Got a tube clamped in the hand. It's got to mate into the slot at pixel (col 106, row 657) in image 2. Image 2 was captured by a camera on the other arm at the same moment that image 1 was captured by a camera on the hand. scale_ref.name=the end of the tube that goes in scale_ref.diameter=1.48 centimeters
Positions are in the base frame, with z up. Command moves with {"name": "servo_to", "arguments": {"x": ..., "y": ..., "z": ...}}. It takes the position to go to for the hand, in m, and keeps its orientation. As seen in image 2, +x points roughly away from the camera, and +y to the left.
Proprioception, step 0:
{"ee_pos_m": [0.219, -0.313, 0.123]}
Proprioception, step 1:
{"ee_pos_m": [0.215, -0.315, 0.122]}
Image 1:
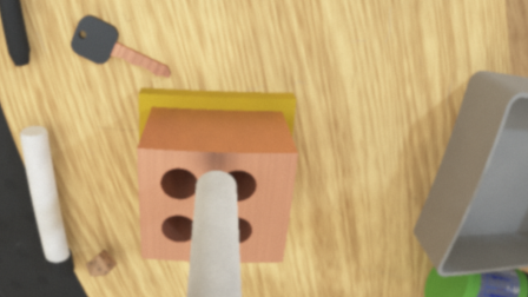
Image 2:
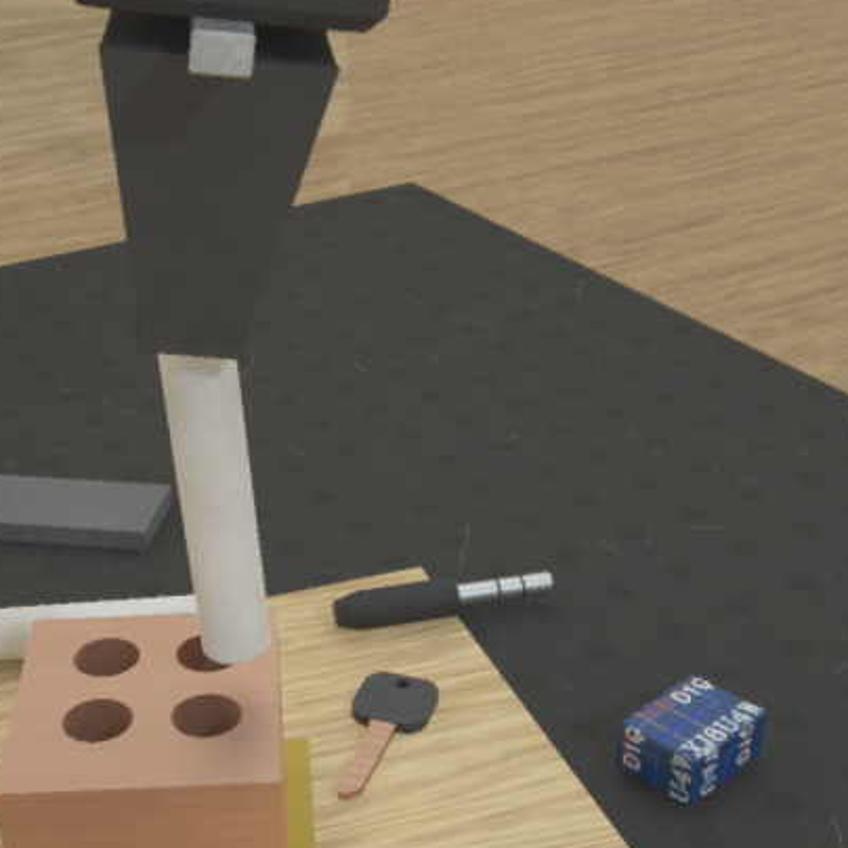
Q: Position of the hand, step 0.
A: [0.219, -0.313, 0.123]

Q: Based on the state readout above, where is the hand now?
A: [0.215, -0.315, 0.122]
